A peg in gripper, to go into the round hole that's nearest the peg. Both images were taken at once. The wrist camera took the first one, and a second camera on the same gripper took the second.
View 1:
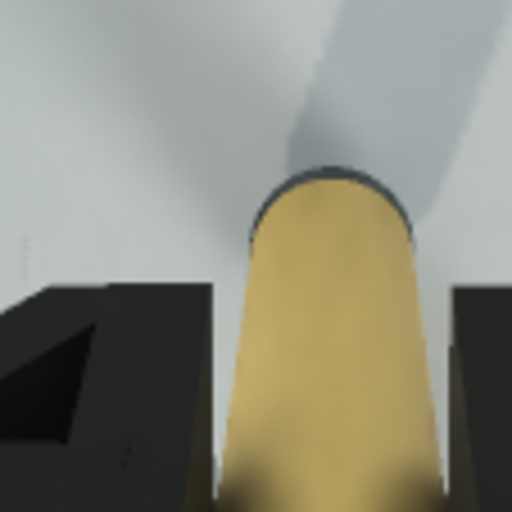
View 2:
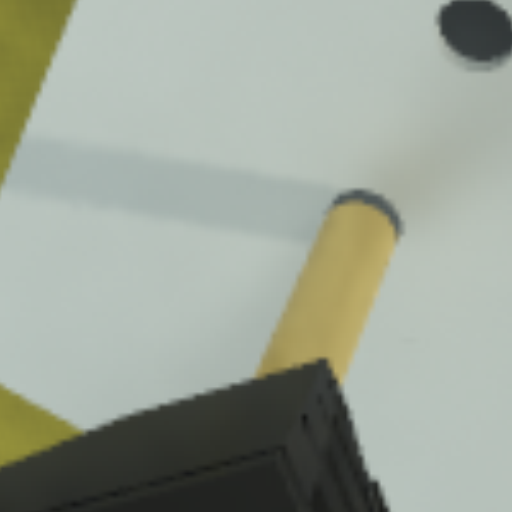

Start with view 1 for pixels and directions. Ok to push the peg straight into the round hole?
Yes. It's lined up and straight, so guide it straight in.
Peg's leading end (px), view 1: (332, 259)
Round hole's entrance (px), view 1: (332, 248)
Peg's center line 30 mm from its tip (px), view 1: (331, 484)
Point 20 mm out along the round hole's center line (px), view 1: (332, 362)
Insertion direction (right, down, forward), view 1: [0.01, 0.04, 1.00]
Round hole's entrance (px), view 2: (363, 223)
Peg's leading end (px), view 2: (358, 234)
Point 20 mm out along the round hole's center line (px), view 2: (303, 353)
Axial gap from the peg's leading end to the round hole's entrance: 2.0 mm
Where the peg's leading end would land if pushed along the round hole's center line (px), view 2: (364, 223)
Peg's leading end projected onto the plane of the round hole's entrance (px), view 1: (332, 250)
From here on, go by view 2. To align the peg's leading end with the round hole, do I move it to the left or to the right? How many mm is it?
0.0 mm
